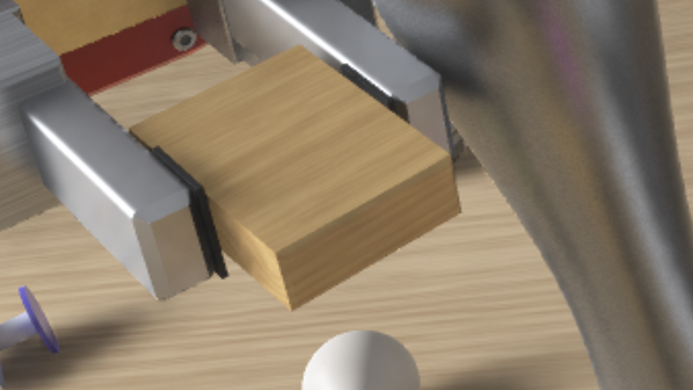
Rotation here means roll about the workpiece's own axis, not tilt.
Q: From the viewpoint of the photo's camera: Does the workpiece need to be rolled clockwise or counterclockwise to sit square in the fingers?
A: clockwise
